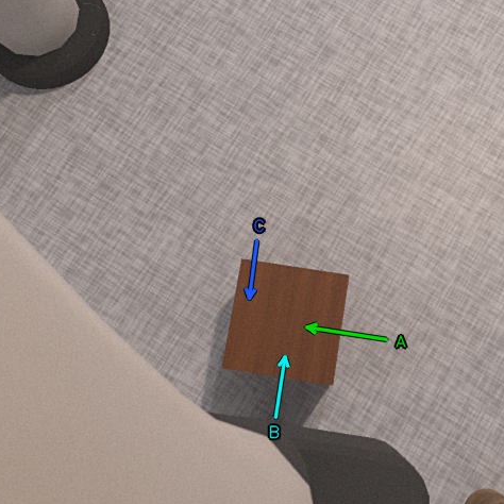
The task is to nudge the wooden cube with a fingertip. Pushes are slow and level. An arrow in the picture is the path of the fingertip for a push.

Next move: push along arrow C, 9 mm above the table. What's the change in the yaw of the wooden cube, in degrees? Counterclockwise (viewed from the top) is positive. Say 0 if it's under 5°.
19
